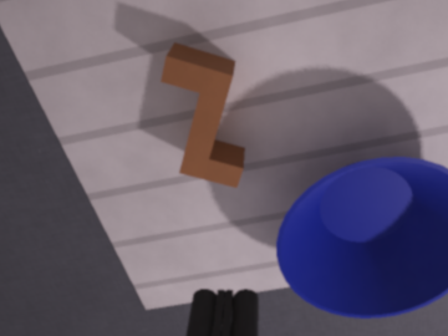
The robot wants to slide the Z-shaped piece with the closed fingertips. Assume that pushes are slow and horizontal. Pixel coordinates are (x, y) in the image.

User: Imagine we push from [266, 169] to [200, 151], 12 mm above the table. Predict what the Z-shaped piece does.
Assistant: It slides, and turns clockwise by about 30° (seen from above).
